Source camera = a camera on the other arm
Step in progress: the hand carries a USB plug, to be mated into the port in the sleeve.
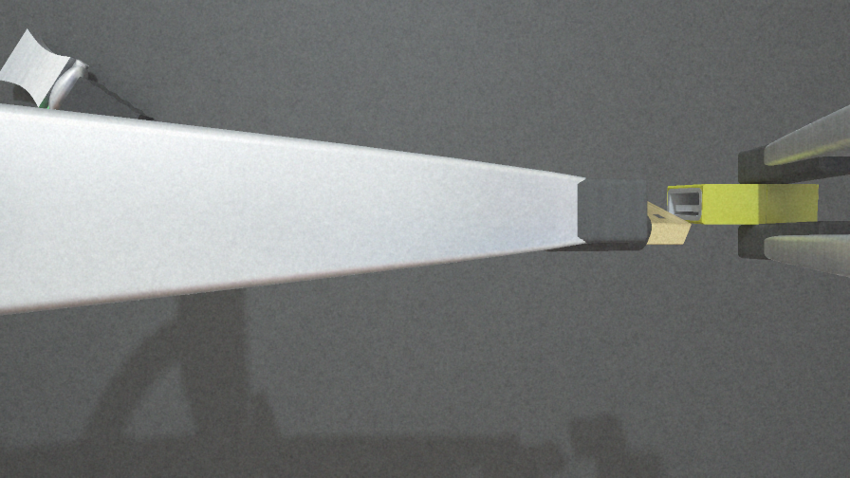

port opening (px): (683, 204)
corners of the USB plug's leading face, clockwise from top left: (647, 200), (692, 224), (683, 245), (639, 220)
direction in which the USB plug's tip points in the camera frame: [0.88, 0.00, 0.47]
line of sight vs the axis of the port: 62°
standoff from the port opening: 6.6 mm
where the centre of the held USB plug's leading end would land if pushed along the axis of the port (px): (696, 221)
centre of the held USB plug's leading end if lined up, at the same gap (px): (653, 204)
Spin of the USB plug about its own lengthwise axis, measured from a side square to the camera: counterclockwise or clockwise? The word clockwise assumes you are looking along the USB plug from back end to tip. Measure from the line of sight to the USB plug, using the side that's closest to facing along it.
clockwise
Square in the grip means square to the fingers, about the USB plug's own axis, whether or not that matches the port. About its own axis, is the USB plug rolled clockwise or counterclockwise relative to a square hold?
clockwise
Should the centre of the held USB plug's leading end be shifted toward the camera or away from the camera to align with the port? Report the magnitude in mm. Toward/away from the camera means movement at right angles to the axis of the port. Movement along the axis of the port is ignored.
away, 5.1 mm
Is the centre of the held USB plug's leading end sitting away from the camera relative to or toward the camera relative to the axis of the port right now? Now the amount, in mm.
toward, 5.1 mm
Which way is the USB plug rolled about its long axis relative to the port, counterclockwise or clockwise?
clockwise
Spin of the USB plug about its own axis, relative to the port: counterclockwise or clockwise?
clockwise
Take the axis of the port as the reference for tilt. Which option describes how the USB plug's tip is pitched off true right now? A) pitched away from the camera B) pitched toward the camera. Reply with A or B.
A
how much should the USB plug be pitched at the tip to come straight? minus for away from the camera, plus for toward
+24°
